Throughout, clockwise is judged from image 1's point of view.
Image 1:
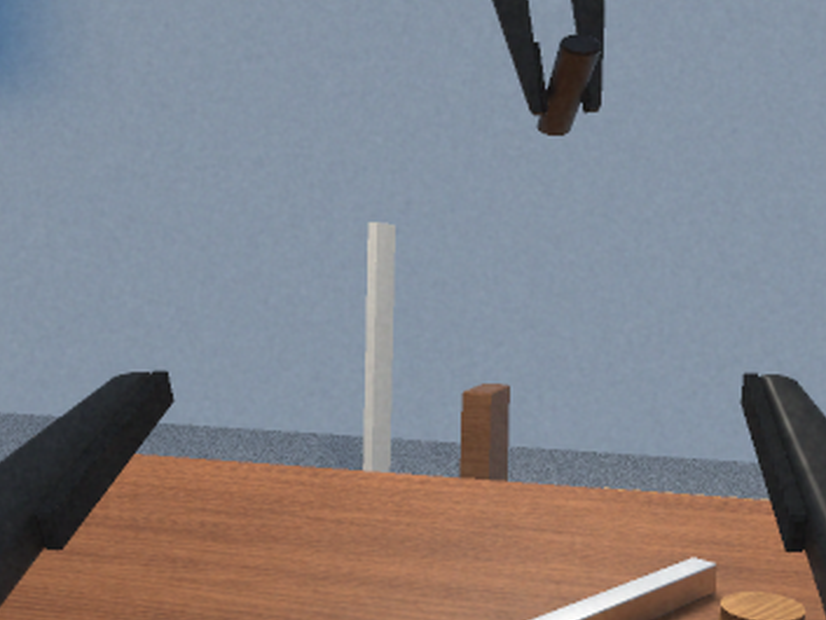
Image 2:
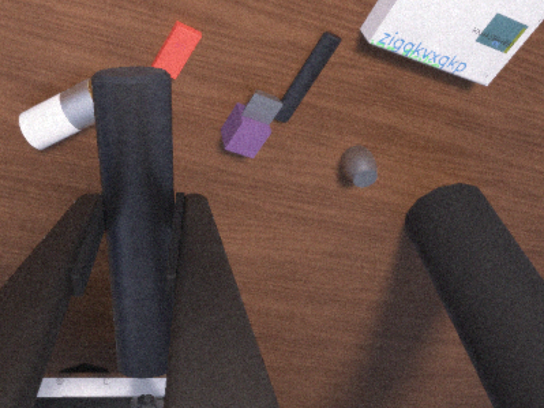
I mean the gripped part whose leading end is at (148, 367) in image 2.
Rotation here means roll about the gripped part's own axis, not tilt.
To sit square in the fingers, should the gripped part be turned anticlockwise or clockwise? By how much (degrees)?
Anticlockwise, 7.5 deg
